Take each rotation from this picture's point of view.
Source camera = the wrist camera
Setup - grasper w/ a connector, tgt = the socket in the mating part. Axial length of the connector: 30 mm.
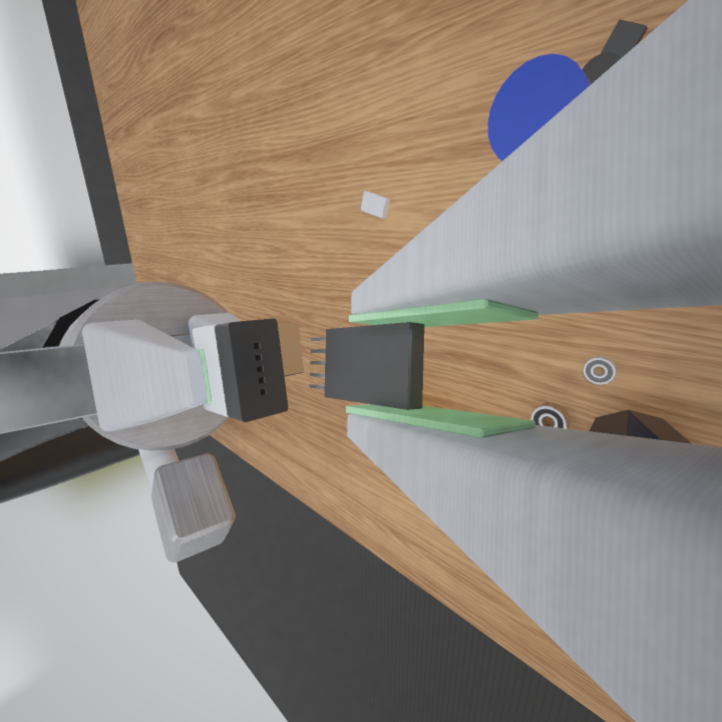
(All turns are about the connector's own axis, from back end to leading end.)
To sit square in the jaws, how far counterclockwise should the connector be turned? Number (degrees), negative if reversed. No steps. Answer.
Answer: 0
